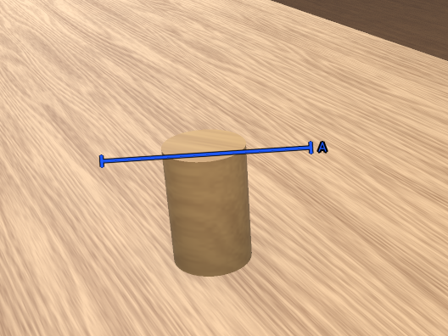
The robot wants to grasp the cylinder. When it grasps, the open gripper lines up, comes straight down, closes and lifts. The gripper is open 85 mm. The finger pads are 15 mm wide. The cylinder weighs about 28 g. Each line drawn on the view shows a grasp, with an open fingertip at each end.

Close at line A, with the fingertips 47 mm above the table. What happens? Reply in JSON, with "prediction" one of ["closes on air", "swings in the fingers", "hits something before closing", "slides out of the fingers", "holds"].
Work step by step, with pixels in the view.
Open fingertips: (101, 161) and (310, 147)
Way in: clear.
The fingers overlap it by 5 mm from their tips.
Width at the pads: 33 mm
Once gripped, the pads press on it head-on.
Weight: about 28 g
Center of mass: (208, 202), 2 mm horizontally from the middle of where it's gripped
The pads can hold that.
Answer: {"prediction": "holds"}
